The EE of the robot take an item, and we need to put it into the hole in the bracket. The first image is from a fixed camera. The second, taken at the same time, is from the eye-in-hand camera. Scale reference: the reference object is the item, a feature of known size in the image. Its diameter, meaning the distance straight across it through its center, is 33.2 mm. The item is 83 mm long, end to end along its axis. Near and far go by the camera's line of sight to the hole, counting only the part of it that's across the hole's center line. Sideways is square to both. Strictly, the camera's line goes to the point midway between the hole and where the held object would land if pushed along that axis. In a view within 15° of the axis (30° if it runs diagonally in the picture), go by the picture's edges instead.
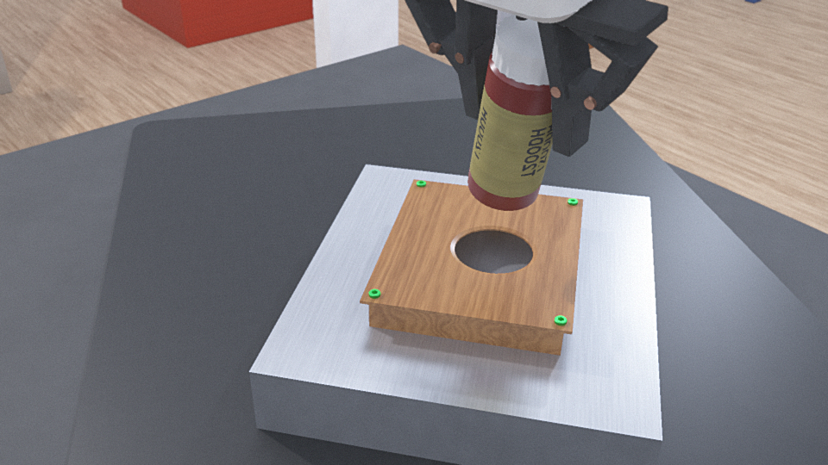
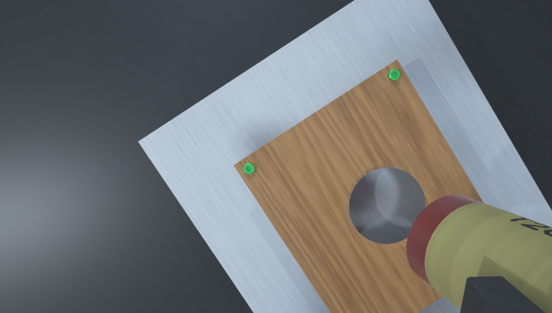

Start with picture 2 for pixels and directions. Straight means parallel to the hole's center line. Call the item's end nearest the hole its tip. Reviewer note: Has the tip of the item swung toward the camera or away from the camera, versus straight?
The tip has swung 15° toward the camera.
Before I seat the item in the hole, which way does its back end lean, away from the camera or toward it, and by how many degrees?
Away from the camera, by 15 degrees.
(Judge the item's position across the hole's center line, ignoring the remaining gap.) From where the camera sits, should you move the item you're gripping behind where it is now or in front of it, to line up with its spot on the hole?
In front
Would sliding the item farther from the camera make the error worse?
Yes
